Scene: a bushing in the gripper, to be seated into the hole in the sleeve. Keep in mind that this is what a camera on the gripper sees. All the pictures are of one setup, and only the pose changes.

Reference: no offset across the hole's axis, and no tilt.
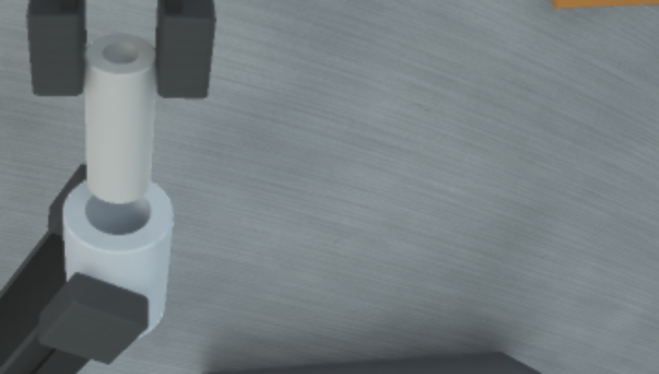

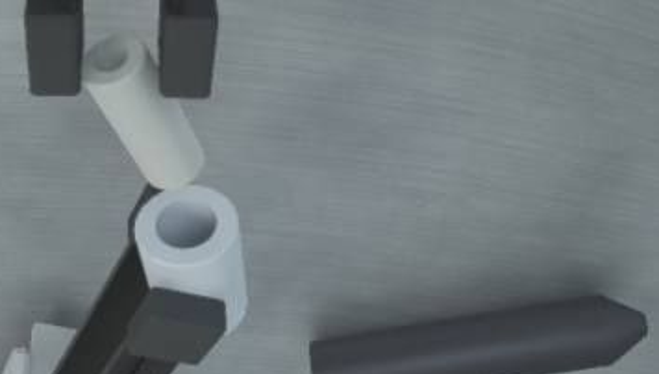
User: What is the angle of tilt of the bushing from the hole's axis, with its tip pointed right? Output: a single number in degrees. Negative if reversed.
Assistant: +12
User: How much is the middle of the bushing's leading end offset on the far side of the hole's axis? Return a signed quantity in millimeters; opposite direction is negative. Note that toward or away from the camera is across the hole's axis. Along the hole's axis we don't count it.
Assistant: 0
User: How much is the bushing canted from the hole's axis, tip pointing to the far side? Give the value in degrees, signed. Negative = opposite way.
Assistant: +2
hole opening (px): x=185, y=223
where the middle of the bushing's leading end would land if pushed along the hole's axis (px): x=186, y=224
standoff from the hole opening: 18 mm

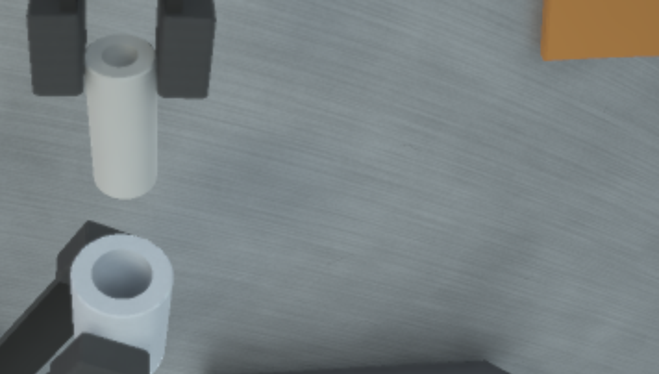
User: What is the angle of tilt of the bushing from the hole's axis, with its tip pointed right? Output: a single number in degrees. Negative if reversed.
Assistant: +3
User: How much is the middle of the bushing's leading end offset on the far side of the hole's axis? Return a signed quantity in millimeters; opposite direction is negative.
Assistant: +5
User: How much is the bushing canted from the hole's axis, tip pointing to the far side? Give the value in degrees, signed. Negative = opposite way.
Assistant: 0
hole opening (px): x=122, y=273
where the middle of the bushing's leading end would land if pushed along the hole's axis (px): x=123, y=254
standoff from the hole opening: 24 mm

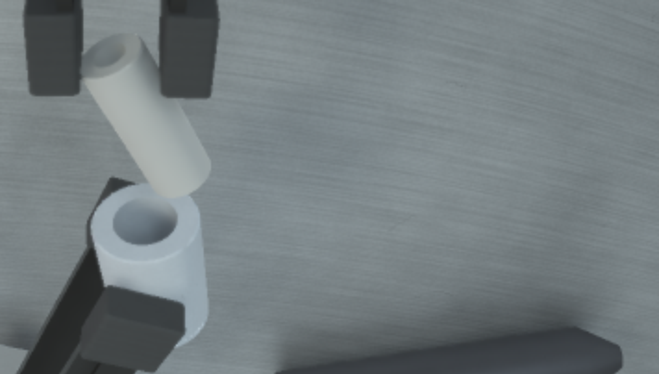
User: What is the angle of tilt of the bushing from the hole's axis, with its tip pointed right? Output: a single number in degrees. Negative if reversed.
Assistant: +17
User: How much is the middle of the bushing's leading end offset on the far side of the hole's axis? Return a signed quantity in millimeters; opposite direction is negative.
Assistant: -1
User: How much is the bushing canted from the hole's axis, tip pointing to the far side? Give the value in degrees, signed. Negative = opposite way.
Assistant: -2
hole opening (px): x=145, y=220
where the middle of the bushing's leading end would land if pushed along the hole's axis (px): x=186, y=217
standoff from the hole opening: 11 mm

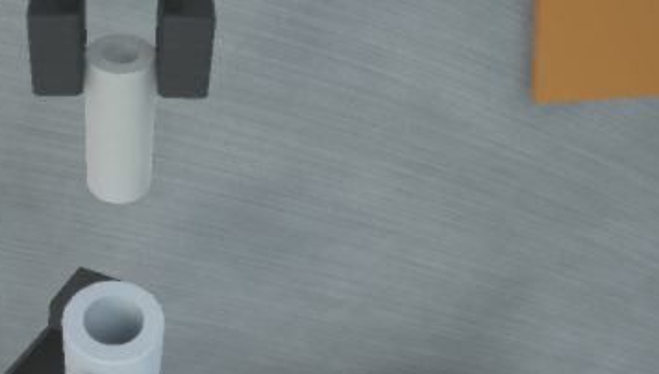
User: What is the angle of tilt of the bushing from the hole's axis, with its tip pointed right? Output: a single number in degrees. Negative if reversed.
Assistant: 0
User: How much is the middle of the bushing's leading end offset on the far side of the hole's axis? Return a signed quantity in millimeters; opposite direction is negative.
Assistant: +9
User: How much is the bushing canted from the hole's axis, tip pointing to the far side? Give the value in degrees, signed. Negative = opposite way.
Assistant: 0
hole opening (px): x=113, y=320
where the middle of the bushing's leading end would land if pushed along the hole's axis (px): x=116, y=283
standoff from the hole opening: 30 mm

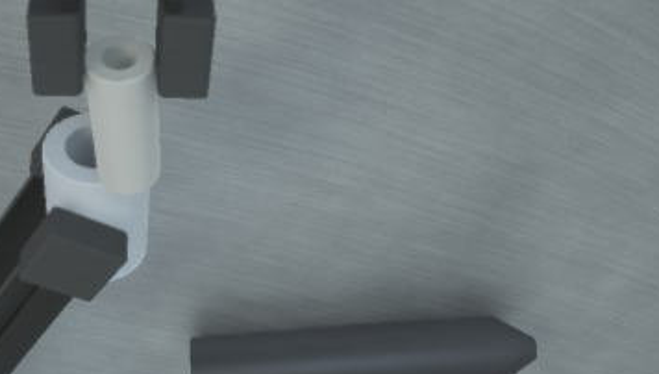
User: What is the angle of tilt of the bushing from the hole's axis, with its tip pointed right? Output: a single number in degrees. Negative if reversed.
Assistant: +4
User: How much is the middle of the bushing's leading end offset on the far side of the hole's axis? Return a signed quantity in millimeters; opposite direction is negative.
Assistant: -7
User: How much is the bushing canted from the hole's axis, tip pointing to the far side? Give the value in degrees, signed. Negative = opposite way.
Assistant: +7
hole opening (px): x=97, y=146
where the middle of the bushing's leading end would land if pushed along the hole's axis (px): x=128, y=174
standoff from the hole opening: 1 mm
